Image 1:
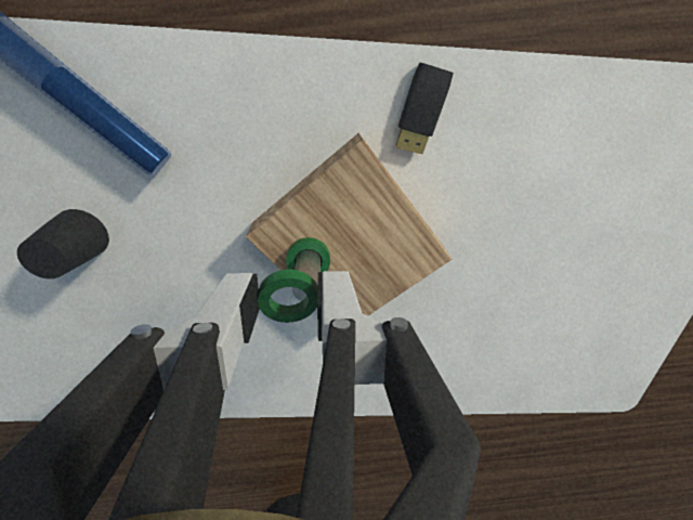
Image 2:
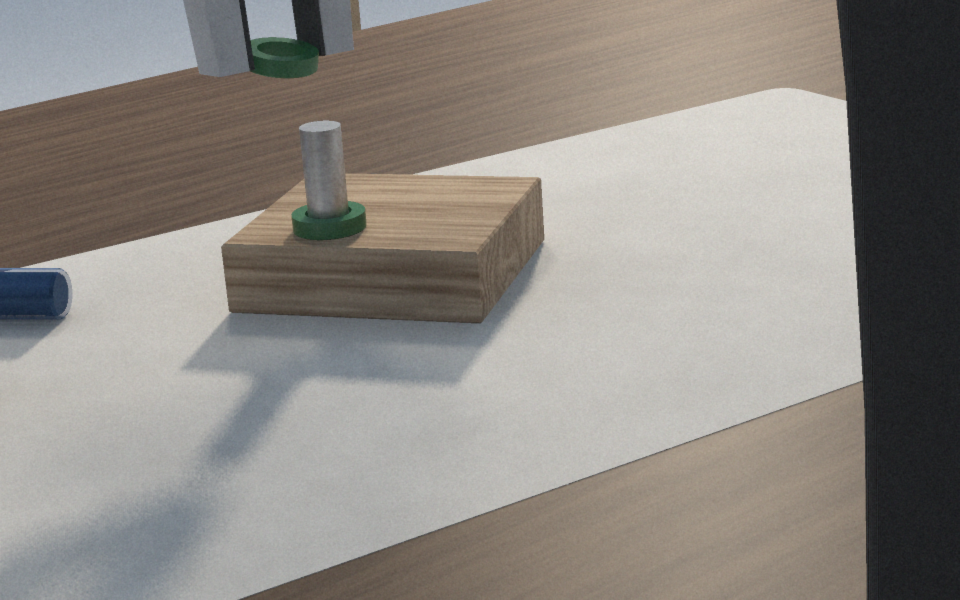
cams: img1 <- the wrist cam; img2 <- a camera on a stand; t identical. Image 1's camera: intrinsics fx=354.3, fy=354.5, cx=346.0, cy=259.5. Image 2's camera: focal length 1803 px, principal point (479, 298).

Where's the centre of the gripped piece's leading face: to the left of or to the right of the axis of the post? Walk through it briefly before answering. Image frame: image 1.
Leading end at (288, 291), post at (306, 290)
Gap along the axis ≈ 17.2 mm
Pushed straight on, it lands at (292, 269)
Its miss has a component of 16.4 px left
Scale that way ≈ 2.38 px/mm
Offset = 16.4 / 2.38 = 6.9 mm
So: Left
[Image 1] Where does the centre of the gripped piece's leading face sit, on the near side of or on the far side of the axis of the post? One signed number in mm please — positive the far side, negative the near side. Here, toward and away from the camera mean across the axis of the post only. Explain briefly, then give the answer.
Image 1: leading end at (288, 291), post at (306, 290)
Image 2: leading end at (280, 66), post at (319, 126)
Let g be the gap along the axis, d the offset away from image 1's camera, and s the offset to the right in image 1
s ≈ -6.9 mm
In image 1 it looks 1.1 mm out along the axis: 0.54 g + 0.84 d + 0.03 s = 1.1
In image 2 it looks 18.2 mm out along the axis: 0.97 g - 0.24 d + 0.09 s = 18.2
Solving: g = 17.1 mm, d = -9.4 mm
So: -9.4
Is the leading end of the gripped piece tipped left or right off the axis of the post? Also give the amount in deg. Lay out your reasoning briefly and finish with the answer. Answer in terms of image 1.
Leading end at (288, 291)
10 mm back along its center line: (289, 310)
If it were straight, that would be at (286, 307)
The difference has a component of 3.2 px right
At about 2.88 px/mm, that's 3.2 / 2.88 = 1.1 mm
Its rear end leans asin(1.1 / 10) = 6° that way, so its leading end points left
So: 6 degrees left
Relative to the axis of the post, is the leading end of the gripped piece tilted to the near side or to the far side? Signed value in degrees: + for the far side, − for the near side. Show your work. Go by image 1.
Leading end at (288, 291)
10 mm back along its center line: (289, 310)
If it were straight, that would be at (286, 307)
The difference has a component of 3.4 px to the far side
At about 2.34 px/mm, that's 3.4 / 2.34 = 1.5 mm
Its rear end leans asin(1.5 / 10) = 9° that way, so its leading end points to the near side
So: -9
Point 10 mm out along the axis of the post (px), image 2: (316, 92)
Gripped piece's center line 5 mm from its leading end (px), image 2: (280, 49)
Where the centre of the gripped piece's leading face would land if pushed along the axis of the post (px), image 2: (286, 123)
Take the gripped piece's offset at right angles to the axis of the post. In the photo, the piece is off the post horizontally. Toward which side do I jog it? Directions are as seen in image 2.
The right side
